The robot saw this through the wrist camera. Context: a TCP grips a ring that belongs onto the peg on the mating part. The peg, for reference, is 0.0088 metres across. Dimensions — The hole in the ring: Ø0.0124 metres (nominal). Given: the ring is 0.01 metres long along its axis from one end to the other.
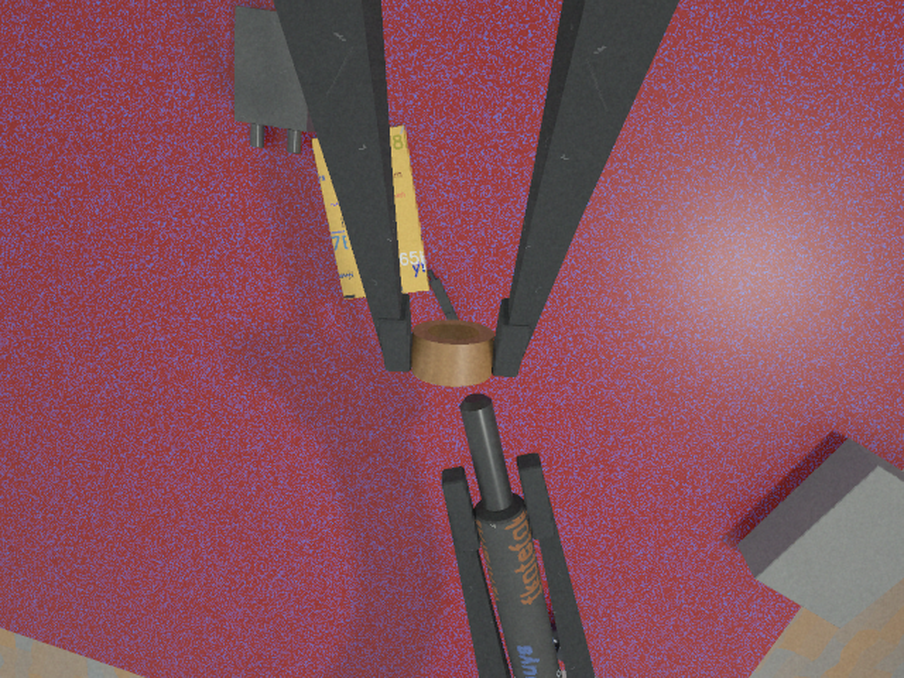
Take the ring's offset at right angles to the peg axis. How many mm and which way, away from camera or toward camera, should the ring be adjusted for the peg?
4.8 mm away from the camera.
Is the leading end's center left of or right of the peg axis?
left
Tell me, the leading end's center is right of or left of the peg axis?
left
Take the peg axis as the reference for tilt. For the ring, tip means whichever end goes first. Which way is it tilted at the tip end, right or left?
left
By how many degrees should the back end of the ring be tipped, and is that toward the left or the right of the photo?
15°, toward the left.
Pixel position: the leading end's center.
(451,371)
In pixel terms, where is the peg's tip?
(474,397)
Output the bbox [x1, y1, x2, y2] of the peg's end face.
[464, 393, 484, 402]
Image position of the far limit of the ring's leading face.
(448,357)
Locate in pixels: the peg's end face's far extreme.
(473,393)
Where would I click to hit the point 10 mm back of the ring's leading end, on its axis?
(453,332)
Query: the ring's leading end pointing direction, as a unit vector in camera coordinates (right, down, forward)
[-0.05, 0.95, 0.31]
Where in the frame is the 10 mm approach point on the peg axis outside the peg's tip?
(466,362)
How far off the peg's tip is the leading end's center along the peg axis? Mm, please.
10.5 mm
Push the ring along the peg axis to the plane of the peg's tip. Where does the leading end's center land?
(460,409)
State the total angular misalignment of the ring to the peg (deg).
15°
